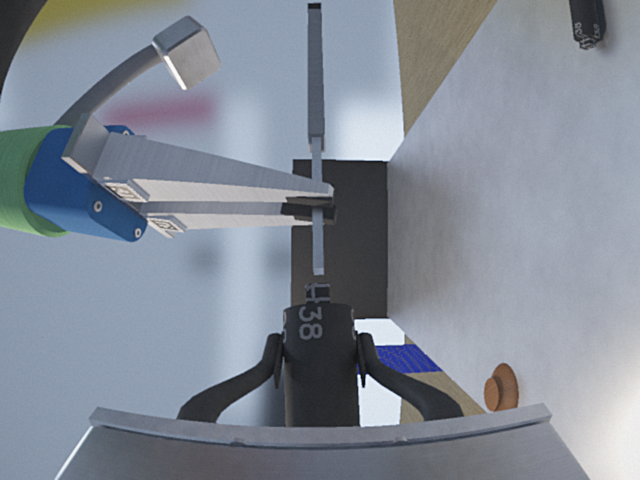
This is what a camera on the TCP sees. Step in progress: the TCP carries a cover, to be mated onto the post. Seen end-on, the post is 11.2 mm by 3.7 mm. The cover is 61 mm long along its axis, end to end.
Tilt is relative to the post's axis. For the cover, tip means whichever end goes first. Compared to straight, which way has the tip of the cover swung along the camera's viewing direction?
Away from the camera

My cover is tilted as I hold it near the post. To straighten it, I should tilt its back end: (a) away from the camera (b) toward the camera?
a

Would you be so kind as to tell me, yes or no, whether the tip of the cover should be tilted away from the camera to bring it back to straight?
No
